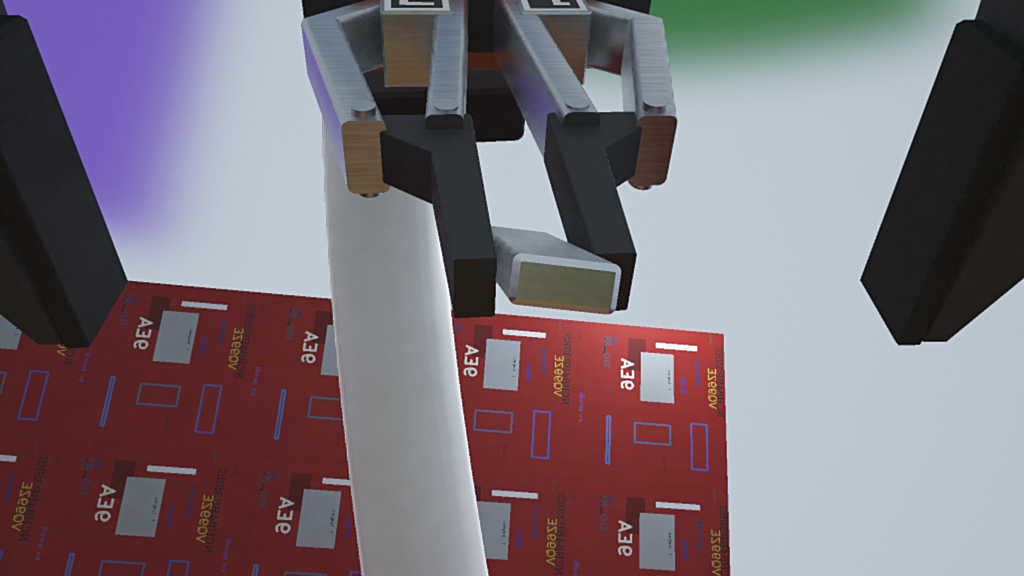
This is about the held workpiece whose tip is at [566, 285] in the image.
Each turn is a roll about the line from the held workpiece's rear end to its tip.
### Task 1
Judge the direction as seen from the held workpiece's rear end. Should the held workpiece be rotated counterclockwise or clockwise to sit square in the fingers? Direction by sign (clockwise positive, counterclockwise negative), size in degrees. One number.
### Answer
9

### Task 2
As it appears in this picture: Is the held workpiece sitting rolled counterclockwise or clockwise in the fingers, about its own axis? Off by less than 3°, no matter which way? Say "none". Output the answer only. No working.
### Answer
clockwise
